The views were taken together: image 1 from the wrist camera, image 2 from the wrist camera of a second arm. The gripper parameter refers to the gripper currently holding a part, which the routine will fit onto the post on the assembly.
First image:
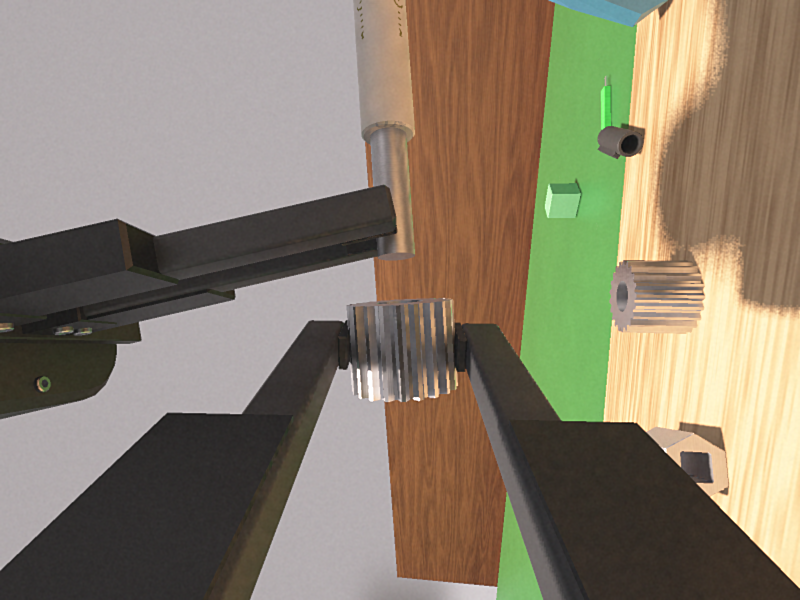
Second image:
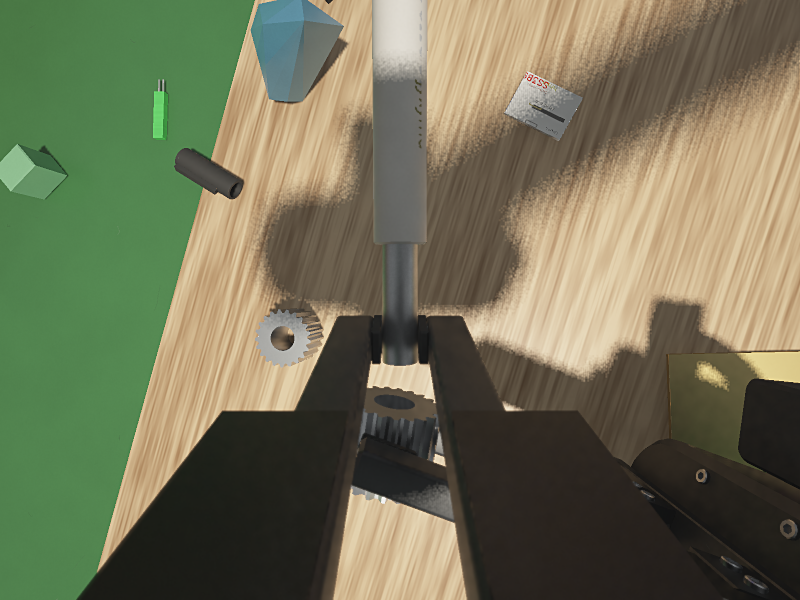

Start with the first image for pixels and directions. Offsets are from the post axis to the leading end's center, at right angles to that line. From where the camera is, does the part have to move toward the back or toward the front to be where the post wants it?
front
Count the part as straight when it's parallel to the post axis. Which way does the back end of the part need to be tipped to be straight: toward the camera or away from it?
The back end needs to be tipped toward the camera.
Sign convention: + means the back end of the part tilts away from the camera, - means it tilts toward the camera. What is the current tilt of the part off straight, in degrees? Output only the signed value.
+9
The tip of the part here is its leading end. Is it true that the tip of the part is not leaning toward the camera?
No
